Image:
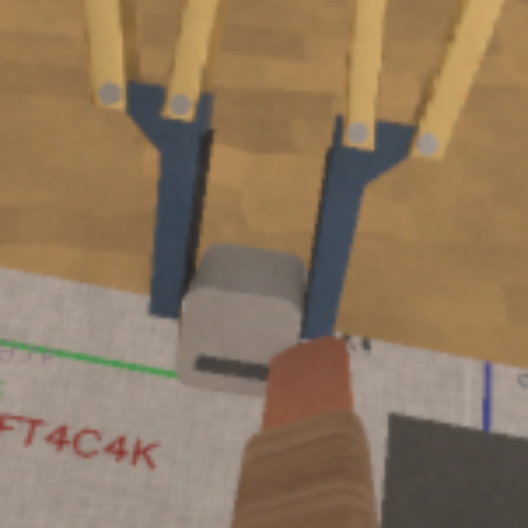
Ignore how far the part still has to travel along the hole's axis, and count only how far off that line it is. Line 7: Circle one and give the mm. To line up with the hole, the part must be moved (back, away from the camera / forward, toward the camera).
Back, away from the camera, 13.5 mm
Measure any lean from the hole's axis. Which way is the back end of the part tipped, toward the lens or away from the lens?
Toward the lens
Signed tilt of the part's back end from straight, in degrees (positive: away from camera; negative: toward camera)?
-4°
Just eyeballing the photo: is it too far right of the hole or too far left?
It's too far right.
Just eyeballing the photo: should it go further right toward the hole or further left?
It should go further left.
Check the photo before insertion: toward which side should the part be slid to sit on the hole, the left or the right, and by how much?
The left, 14.9 mm
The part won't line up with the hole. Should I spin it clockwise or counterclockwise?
Spin it 25° clockwise.
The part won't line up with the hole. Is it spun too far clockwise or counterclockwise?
It's spun 25° too far counterclockwise.
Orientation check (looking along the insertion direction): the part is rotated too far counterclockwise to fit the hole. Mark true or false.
True
